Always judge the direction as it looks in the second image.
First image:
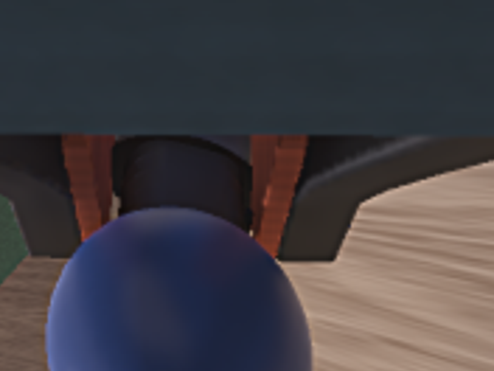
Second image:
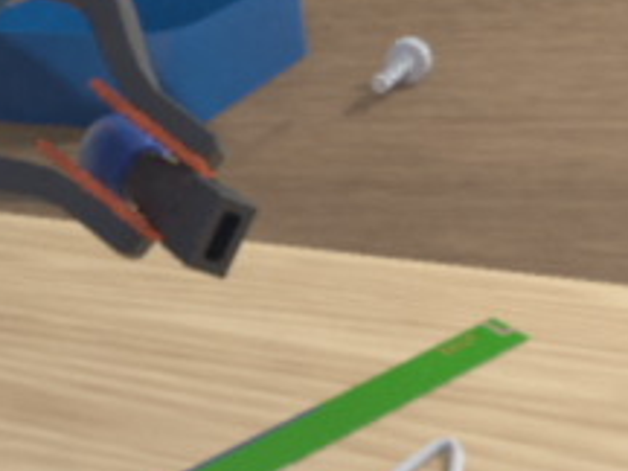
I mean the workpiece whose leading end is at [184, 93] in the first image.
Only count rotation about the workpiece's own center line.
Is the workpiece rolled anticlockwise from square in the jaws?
yes
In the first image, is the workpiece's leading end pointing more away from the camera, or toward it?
away
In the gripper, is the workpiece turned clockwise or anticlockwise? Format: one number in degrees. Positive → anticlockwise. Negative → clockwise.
16
